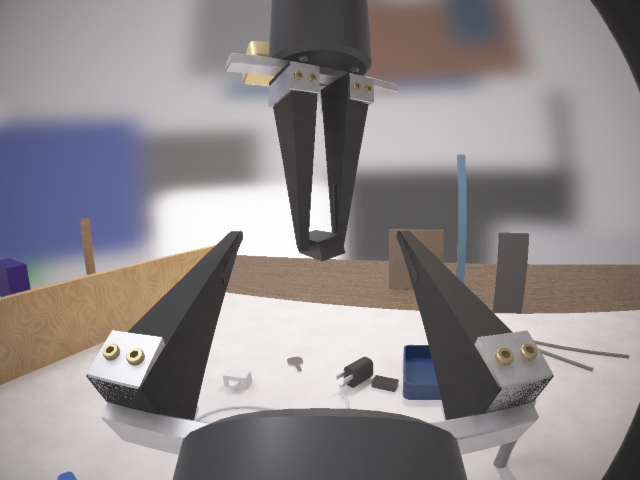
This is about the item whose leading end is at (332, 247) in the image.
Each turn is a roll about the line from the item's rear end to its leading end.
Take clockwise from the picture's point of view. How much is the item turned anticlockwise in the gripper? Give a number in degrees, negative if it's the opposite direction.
13.1
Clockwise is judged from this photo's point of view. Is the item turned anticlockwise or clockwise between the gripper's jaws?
Anticlockwise
